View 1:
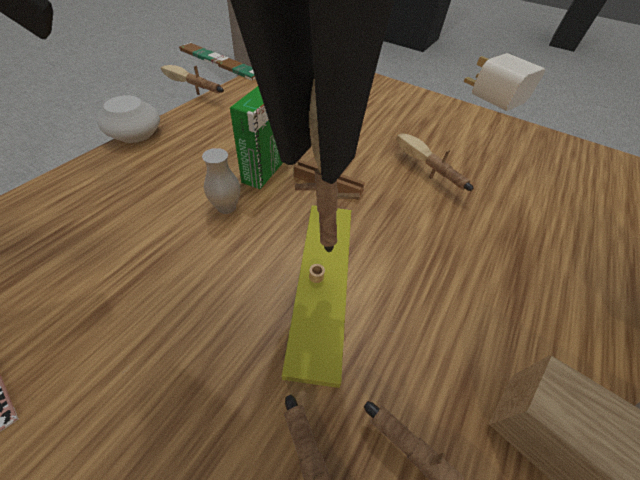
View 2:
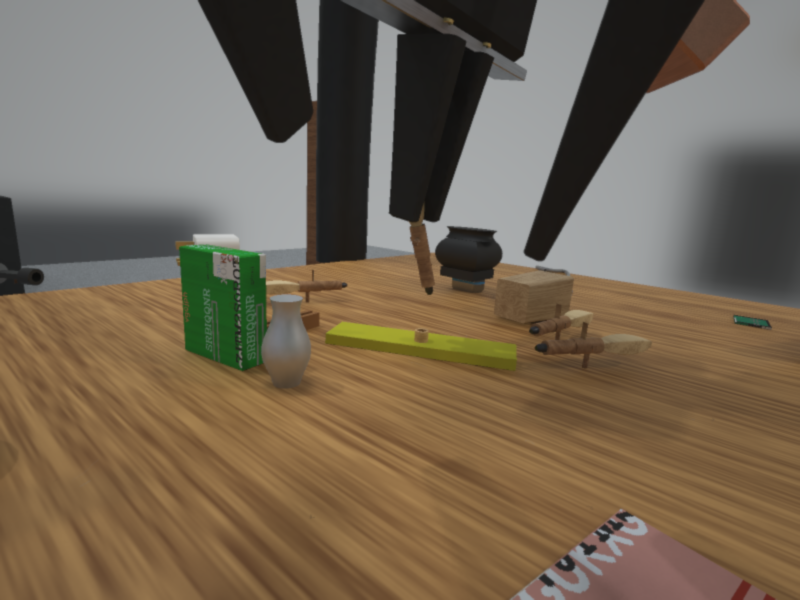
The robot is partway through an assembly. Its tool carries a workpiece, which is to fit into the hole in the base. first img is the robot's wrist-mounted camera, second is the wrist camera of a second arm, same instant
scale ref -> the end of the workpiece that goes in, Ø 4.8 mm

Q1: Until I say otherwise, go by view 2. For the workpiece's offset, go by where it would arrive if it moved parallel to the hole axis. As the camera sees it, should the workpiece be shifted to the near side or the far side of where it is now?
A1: the near side
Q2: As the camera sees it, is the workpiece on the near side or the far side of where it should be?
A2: the far side
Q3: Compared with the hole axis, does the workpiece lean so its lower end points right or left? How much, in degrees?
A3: right, 14°
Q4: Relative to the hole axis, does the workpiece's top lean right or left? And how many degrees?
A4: left, 14°
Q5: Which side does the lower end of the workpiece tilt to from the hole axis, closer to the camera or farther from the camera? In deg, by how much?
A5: farther, 6°
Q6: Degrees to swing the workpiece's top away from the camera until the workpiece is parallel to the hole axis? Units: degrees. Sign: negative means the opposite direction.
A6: 6
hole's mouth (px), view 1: [317, 270]
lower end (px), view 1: [329, 250]
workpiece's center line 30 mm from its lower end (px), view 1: [326, 194]
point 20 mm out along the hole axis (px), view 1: [320, 246]
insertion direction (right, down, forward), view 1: [-0.06, 0.62, 0.78]
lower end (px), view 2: [429, 294]
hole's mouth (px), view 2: [421, 330]
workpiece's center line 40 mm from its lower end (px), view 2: [417, 226]
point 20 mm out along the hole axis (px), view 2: [424, 296]
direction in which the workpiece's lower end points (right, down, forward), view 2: [0.20, 0.93, 0.31]
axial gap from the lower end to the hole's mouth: 20.9 mm
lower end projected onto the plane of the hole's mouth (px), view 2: [427, 328]
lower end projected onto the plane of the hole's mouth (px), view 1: [325, 274]
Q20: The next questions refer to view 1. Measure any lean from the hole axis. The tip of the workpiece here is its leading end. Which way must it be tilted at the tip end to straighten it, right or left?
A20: left
